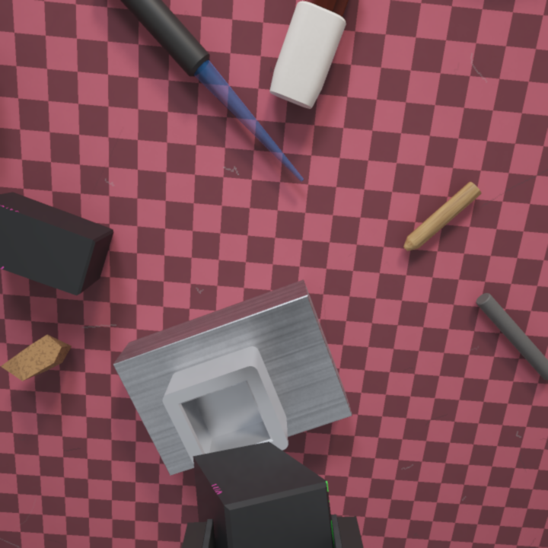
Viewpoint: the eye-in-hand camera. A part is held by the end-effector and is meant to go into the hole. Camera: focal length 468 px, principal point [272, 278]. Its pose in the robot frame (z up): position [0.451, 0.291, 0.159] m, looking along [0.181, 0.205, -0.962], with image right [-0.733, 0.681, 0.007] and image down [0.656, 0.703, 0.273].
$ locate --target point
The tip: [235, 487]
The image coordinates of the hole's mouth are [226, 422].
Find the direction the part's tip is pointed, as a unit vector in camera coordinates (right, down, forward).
[-0.31, 0.12, 0.94]
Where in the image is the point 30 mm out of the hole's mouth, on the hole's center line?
[215, 492]
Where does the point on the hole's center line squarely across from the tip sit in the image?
[215, 494]
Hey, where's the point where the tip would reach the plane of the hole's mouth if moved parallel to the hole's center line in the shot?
[242, 417]
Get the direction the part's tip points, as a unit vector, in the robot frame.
[0.48, 0.07, -0.88]
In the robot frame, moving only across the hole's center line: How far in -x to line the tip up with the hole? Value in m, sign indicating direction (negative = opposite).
-0.0048
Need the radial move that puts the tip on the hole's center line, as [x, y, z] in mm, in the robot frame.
[4.8, -2.0, 0.0]
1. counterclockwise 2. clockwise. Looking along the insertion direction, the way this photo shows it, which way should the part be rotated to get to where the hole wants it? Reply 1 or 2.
1
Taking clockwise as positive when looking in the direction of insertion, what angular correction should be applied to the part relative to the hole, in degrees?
-18°
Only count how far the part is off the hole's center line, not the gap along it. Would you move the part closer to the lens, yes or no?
No
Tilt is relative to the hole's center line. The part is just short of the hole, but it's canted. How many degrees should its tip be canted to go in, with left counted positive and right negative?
-15°
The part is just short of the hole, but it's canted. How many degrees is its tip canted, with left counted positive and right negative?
+15°
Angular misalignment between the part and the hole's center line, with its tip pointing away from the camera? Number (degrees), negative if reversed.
25
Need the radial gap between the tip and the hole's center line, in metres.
0.0053 m
